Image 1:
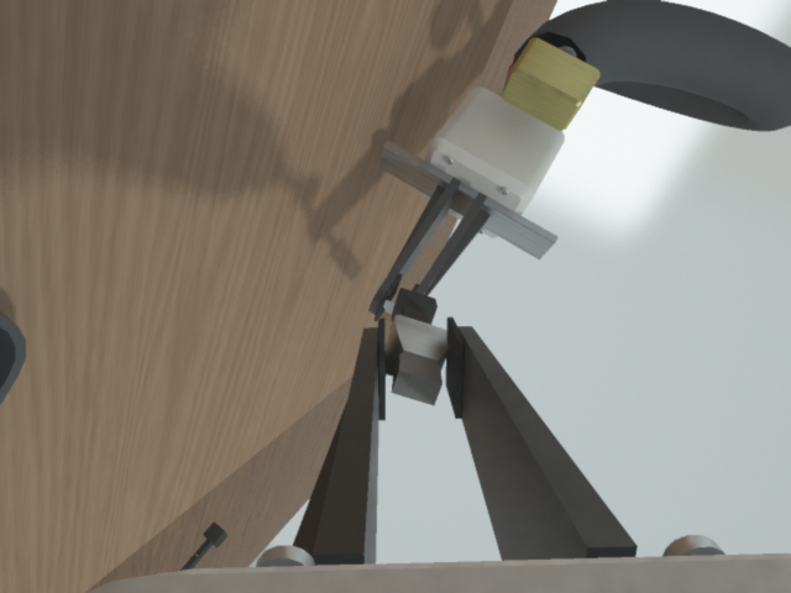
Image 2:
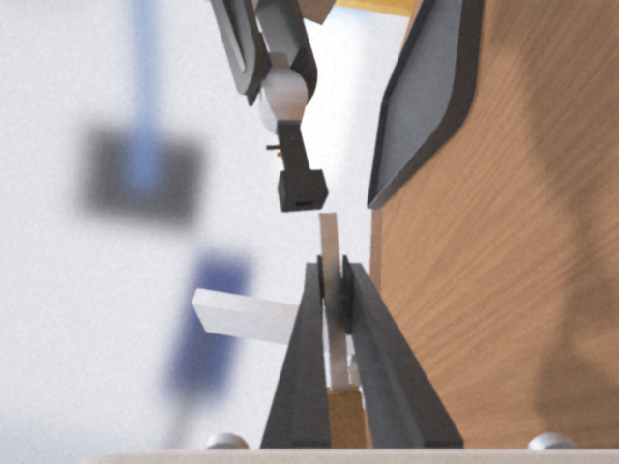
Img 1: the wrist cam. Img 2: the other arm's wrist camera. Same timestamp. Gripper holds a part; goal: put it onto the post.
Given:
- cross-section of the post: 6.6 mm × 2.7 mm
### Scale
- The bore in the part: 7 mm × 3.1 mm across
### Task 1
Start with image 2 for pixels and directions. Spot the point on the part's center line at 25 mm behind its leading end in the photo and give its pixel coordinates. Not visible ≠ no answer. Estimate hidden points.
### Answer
(292, 148)
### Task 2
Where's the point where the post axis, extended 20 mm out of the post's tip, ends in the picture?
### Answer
(323, 161)
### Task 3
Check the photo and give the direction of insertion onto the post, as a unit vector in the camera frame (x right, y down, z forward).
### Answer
[0.07, 0.99, -0.12]
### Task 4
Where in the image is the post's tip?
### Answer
(327, 213)
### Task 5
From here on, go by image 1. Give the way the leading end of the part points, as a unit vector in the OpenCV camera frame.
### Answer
[0.03, -0.25, 0.97]
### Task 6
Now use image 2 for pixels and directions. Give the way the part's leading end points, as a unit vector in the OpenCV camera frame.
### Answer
[0.19, 0.89, -0.40]
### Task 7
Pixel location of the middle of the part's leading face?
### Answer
(304, 203)
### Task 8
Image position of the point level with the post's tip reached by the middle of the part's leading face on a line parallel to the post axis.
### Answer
(305, 212)
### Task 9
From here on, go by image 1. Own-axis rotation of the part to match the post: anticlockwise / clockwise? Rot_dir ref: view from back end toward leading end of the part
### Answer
Clockwise
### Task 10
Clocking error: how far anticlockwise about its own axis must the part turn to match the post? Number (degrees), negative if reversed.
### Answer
-4
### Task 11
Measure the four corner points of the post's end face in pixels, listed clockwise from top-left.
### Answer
(386, 299), (400, 305), (397, 311), (383, 305)
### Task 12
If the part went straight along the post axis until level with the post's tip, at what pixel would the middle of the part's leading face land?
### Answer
(413, 306)
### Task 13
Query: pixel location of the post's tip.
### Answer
(392, 305)
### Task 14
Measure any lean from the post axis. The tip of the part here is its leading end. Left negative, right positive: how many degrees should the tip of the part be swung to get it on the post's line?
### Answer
-2°
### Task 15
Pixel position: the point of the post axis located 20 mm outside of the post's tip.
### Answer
(392, 302)
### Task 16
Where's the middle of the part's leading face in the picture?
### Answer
(413, 306)
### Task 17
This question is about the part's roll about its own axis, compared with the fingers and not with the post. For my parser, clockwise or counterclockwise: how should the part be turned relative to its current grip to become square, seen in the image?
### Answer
counterclockwise
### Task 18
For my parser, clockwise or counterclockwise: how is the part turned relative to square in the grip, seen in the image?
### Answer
clockwise
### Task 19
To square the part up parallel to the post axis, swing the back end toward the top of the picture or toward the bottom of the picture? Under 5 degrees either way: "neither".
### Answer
Up
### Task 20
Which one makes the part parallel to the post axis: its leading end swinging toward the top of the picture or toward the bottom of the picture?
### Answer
Down
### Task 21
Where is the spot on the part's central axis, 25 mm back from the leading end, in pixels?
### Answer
(414, 324)
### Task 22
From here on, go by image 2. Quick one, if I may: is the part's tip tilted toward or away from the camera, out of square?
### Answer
Toward
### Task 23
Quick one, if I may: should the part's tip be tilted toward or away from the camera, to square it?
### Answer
Away
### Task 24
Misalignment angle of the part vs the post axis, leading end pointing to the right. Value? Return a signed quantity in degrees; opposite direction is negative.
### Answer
8
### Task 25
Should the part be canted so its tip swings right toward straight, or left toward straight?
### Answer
Left
